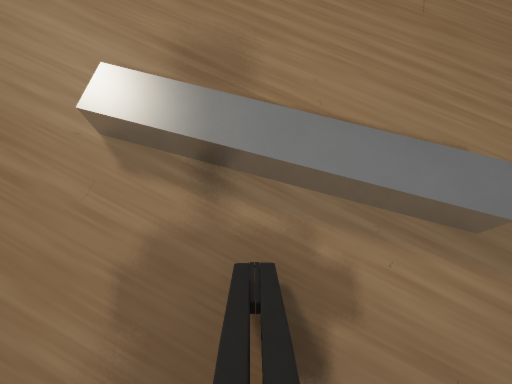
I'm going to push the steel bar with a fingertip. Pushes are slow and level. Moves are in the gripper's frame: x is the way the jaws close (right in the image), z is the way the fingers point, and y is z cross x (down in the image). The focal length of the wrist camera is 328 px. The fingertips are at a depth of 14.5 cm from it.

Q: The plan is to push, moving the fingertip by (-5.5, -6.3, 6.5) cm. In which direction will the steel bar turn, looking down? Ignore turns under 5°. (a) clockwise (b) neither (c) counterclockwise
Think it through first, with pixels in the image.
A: The push goes from (254, 267) to (148, 95).
In the image, it goes mostly up.
The center of mass is at (286, 147). Projected to the push's height, it's at (285, 152).
The push's line passes left of the center of mass.
Pushing up, left of the center of mass, turns it clockwise.
Answer: a
